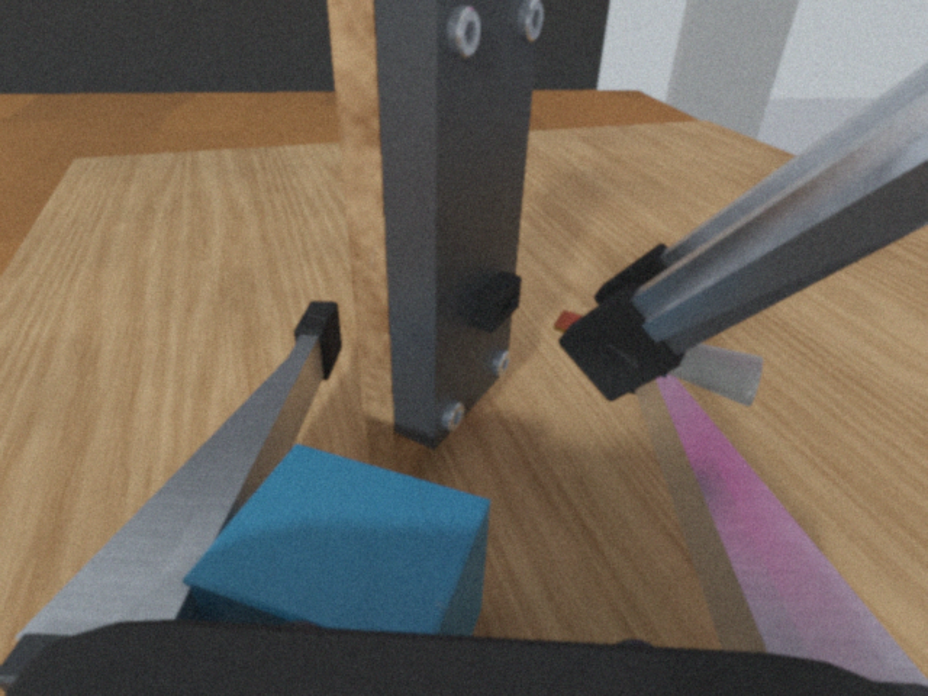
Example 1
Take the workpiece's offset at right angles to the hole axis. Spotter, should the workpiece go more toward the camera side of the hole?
No
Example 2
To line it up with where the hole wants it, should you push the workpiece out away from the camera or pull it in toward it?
Push out
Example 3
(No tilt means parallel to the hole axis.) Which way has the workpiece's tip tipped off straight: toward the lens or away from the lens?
Toward the lens, by 5.0°.
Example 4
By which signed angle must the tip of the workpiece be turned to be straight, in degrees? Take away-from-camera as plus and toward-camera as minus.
+5.0°
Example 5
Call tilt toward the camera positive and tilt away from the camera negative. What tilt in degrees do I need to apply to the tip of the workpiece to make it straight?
-5.0°
